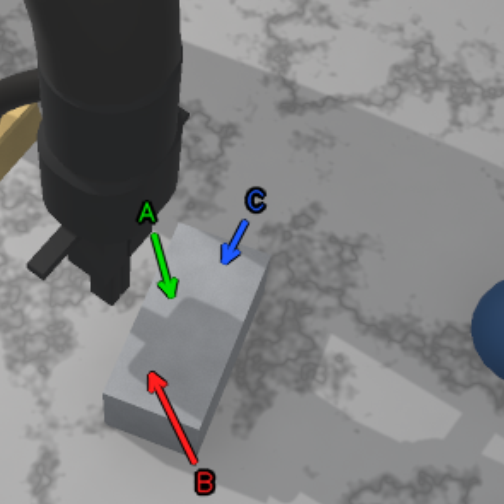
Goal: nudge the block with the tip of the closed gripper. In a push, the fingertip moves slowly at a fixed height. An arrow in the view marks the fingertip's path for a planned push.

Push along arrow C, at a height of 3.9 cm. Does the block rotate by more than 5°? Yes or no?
No
